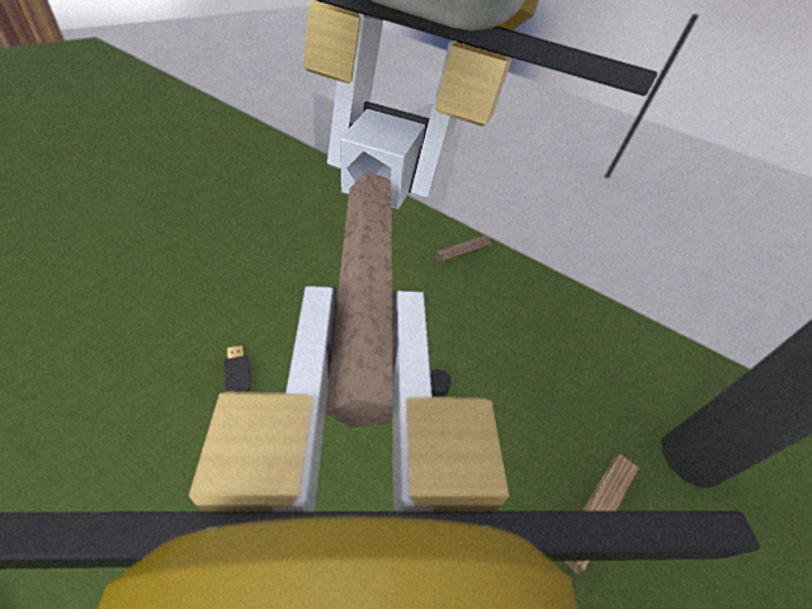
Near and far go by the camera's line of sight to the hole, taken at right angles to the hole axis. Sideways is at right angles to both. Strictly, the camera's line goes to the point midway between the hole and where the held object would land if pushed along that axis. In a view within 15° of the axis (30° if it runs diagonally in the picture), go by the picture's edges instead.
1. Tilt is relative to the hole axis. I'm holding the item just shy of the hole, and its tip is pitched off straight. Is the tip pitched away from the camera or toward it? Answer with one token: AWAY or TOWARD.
AWAY

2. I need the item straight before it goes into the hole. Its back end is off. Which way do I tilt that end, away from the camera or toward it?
Away from the camera.

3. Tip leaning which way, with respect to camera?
Away from the camera.

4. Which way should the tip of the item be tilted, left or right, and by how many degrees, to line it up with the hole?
Right, 17 degrees

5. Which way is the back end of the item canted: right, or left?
It's canted right.

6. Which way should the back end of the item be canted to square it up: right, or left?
It should be canted left.

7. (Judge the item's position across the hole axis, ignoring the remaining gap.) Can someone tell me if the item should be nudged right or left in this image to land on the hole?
It should be nudged left.

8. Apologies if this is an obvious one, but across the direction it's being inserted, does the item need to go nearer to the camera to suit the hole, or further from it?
nearer

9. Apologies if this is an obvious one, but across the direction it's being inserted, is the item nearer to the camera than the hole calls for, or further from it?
further
